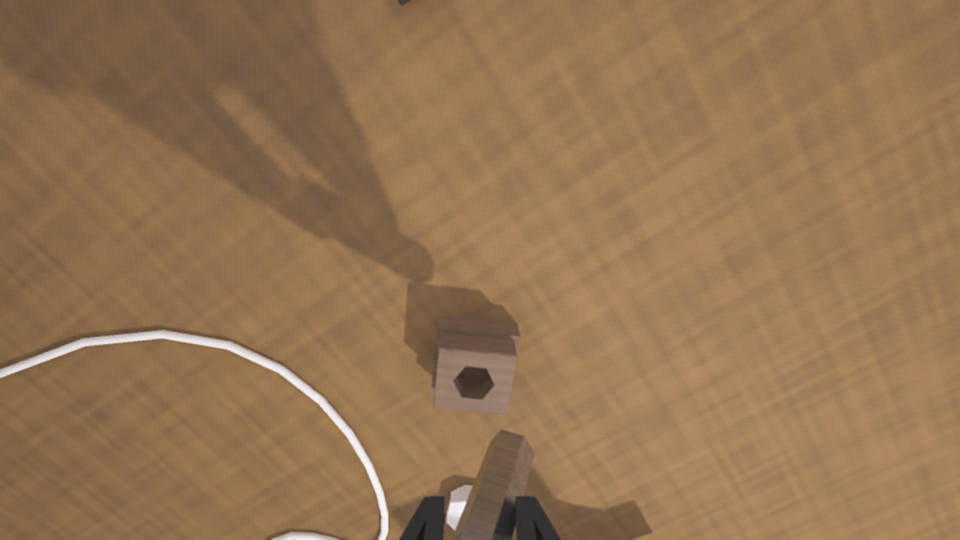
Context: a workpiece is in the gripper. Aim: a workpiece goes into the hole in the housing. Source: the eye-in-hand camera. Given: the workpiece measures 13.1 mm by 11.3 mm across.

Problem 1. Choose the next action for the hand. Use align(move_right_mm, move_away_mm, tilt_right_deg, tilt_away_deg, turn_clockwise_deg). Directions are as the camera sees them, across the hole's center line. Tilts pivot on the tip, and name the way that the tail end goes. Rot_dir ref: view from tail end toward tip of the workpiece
align(-11.6, -2.1, 21, -8, 7)
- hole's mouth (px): [473, 383]
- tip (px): [512, 445]
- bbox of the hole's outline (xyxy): [453, 366, 493, 399]
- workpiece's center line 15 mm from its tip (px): [496, 492]
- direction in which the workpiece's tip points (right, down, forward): [0.34, -0.42, 0.84]
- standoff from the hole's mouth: 28.1 mm
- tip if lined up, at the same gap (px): [472, 440]
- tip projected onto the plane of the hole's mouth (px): [506, 387]
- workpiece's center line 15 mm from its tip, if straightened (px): [517, 489]
